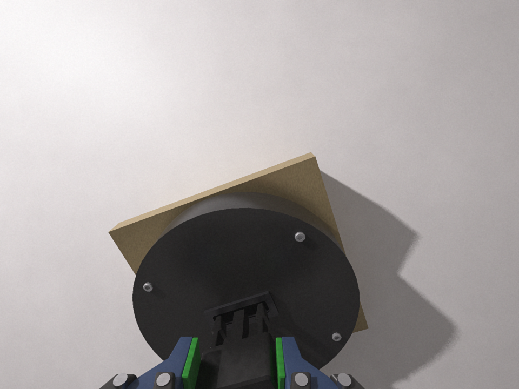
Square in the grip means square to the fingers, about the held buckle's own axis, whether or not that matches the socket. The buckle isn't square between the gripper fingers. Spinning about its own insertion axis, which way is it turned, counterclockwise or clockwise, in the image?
counterclockwise
